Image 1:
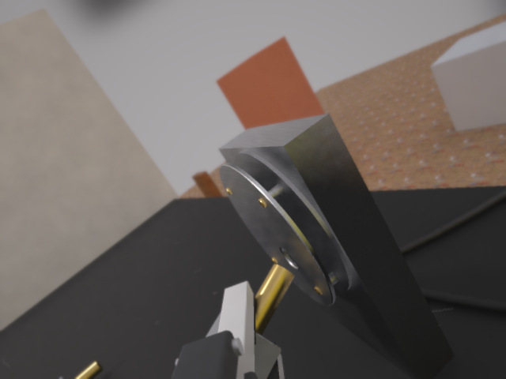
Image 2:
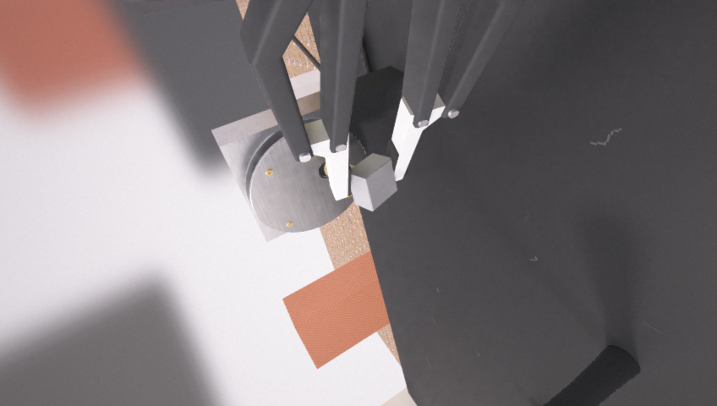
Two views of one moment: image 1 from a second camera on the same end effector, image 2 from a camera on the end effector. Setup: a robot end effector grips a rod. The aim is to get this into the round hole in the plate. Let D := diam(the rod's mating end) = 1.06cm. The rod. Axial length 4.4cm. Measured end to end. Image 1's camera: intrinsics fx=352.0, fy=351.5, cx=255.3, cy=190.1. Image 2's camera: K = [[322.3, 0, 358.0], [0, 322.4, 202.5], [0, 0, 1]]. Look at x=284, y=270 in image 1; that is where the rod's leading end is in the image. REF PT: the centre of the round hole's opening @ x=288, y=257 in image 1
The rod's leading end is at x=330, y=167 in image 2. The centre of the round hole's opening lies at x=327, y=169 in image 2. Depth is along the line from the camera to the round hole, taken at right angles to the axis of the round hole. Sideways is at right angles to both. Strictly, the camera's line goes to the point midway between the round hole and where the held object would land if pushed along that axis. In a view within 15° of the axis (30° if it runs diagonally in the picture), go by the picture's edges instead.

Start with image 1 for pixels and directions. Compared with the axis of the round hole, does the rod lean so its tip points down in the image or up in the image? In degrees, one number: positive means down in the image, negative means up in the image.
-20

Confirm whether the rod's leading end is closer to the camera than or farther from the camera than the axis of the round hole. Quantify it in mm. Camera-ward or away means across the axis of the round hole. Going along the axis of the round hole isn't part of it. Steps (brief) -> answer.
Image 1: tip at x=284, y=270, round hole at x=288, y=257
Image 2: tip at x=330, y=167, round hole at x=327, y=169
Let g be the gap along the axis, d the offset away from image 1's camera, and s the offset downward in image 1
s ≈ 3.2 mm
In image 1 it looks 5.1 mm out along the axis: 0.98 g + 0.2 d = 5.1
In image 2 it looks 0.3 mm out along the axis: 0.67 g + 0.74 d - 0.1 s = 0.3
Solving: g = 6.2 mm, d = -4.8 mm
=> 4.8 mm closer
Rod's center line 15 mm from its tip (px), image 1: x=267, y=300
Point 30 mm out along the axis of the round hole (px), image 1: x=237, y=299
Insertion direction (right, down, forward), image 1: [0.78, -0.58, 0.24]
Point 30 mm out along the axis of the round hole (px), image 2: x=349, y=195
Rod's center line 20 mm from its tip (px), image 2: x=352, y=174
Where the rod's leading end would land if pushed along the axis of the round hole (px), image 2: x=326, y=162
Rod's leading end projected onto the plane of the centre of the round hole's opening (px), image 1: x=294, y=261

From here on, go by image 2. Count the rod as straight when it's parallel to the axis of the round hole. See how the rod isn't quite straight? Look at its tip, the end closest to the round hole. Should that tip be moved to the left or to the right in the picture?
Right

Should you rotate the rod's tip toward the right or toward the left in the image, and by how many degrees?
Toward the right, 20°
